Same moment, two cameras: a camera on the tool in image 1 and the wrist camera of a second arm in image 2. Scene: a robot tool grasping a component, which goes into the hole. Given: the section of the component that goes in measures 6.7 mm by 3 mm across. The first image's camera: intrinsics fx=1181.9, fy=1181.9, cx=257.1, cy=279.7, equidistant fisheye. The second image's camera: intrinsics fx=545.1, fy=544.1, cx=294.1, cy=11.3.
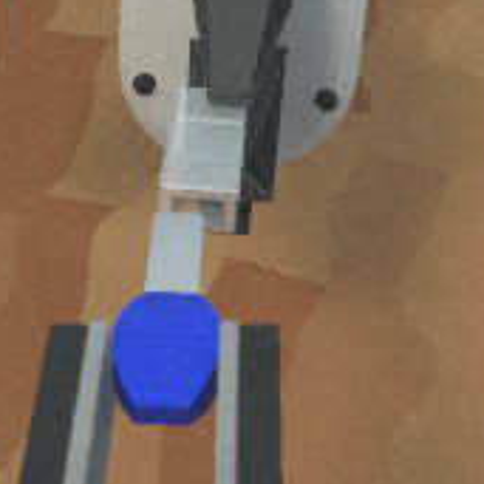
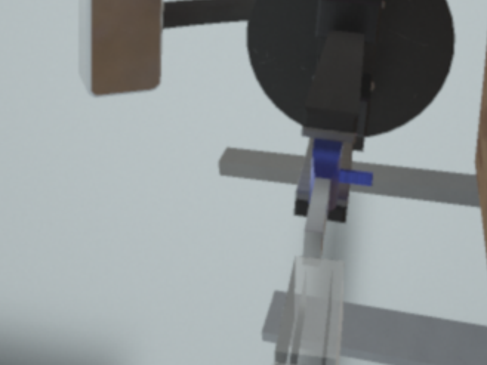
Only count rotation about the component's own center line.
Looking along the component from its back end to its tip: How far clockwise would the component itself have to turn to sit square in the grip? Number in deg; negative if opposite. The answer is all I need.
-2
